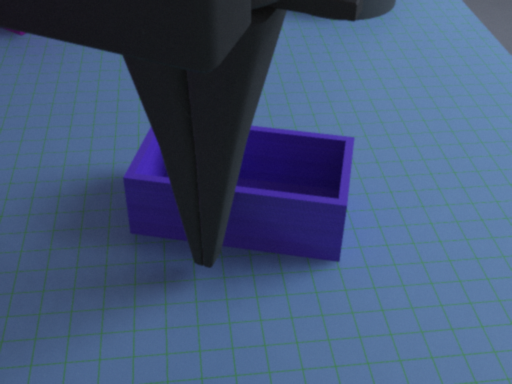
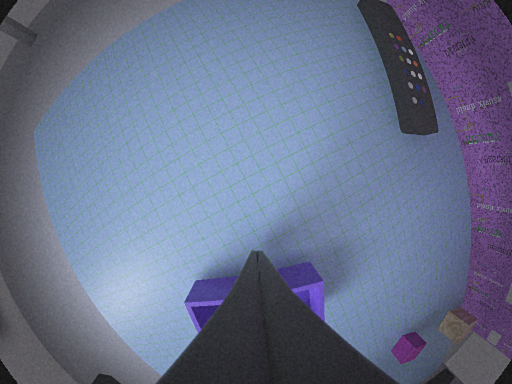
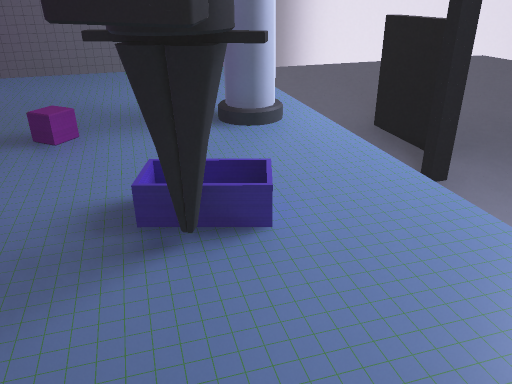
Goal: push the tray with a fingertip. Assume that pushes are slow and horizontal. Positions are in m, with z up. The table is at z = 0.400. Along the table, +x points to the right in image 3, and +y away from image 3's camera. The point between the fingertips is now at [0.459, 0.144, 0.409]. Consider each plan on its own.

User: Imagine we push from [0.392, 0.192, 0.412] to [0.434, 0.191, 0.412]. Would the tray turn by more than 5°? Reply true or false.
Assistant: false

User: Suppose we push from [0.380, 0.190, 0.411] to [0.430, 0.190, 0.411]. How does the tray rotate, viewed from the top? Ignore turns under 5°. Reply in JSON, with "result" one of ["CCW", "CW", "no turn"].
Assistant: {"result": "no turn"}
